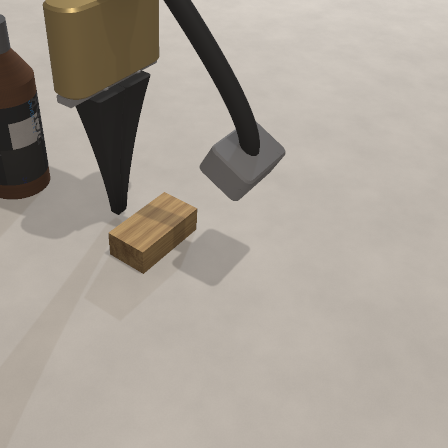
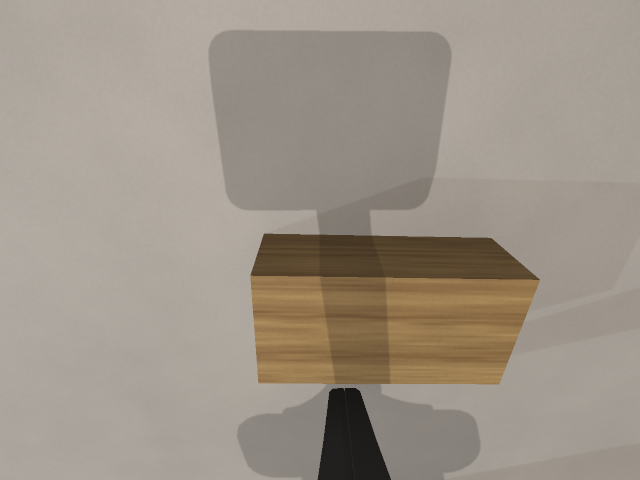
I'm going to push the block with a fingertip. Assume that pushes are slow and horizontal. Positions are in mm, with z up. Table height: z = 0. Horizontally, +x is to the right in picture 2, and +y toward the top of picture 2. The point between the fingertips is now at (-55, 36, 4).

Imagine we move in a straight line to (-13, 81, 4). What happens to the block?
It slides, and turns counterclockwise by about 30° (seen from above).

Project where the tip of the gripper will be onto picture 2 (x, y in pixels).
(484, 291)

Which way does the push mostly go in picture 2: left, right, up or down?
right

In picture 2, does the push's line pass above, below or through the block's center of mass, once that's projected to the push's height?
Below it

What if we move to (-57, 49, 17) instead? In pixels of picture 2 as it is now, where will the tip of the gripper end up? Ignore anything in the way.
(342, 403)

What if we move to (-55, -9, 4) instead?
(339, 466)

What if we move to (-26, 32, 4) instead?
(421, 400)
